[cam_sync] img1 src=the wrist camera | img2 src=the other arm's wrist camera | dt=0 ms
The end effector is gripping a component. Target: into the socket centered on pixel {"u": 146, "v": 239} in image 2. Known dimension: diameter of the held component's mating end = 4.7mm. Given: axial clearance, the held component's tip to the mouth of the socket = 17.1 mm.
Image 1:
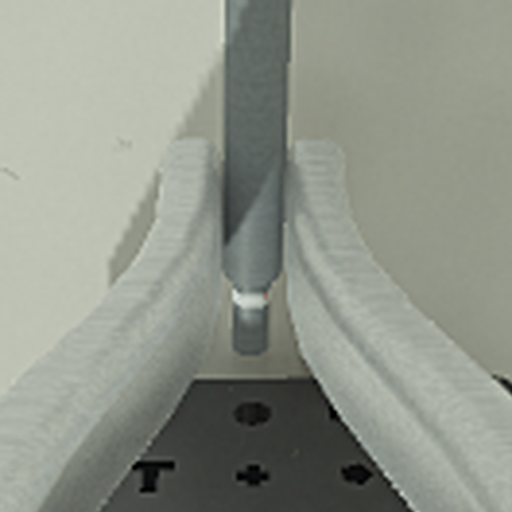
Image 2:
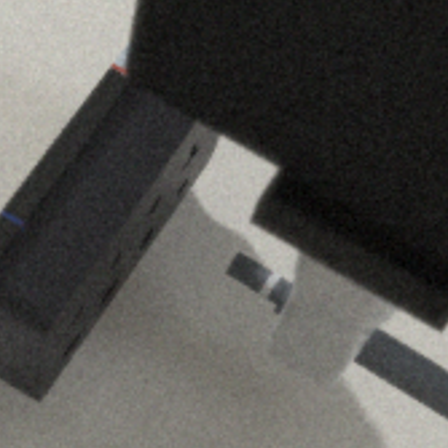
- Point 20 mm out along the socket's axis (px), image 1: [251, 288]

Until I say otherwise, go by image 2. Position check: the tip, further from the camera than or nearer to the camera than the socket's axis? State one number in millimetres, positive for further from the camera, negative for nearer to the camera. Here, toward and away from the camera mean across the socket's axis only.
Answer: -7.9

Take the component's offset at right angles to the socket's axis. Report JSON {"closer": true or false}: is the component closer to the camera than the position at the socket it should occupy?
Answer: {"closer": true}
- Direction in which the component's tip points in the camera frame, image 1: [-0.03, 0.85, 0.53]

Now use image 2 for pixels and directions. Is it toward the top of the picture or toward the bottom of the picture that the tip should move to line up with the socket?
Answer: Down

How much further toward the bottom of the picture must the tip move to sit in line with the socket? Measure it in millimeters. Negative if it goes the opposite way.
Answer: +4.4
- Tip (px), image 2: [232, 262]
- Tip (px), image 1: [250, 346]
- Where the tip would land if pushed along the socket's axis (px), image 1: [251, 454]
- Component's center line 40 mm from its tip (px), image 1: [257, 45]
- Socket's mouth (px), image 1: [252, 413]
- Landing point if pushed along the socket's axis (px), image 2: [152, 215]

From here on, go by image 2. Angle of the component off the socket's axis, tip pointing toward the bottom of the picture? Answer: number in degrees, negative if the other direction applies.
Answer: -1

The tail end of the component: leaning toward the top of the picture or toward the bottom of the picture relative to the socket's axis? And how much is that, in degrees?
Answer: Down, 1°
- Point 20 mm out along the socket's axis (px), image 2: [236, 292]

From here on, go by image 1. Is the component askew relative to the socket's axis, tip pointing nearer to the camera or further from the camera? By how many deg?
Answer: 0°
